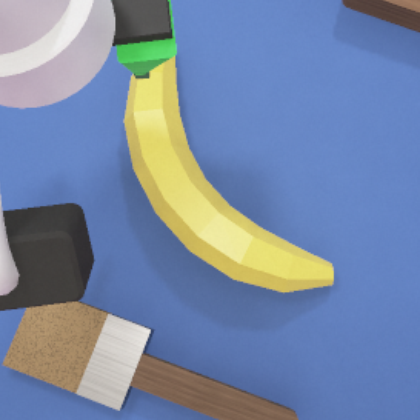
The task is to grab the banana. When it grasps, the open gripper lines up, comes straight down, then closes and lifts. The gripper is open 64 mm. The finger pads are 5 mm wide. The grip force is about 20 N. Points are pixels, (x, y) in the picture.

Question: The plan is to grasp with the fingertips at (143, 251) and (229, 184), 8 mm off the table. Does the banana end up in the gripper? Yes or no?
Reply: Yes
